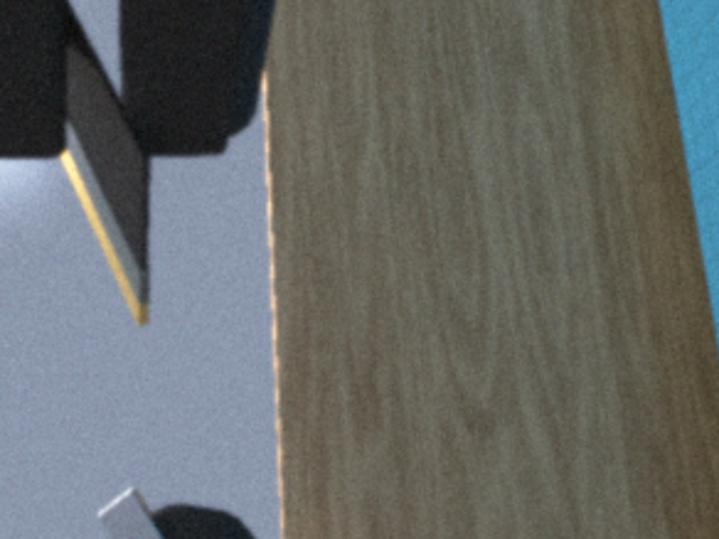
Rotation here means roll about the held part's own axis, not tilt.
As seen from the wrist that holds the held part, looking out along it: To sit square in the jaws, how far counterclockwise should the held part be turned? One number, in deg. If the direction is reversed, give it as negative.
-19
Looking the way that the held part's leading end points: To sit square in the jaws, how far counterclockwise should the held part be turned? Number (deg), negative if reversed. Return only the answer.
-19
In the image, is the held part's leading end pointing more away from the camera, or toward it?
away
